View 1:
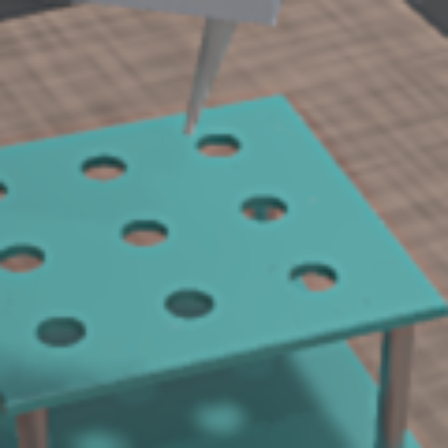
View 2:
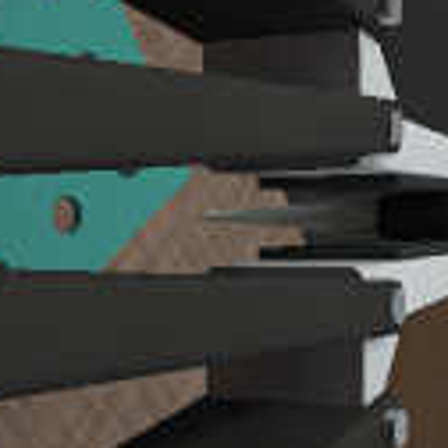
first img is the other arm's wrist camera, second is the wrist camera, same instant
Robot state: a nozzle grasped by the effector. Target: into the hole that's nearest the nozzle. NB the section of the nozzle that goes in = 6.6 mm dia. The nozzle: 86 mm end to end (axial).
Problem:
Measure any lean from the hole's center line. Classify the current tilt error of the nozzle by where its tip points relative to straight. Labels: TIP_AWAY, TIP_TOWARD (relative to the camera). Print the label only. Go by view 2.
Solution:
TIP_TOWARD
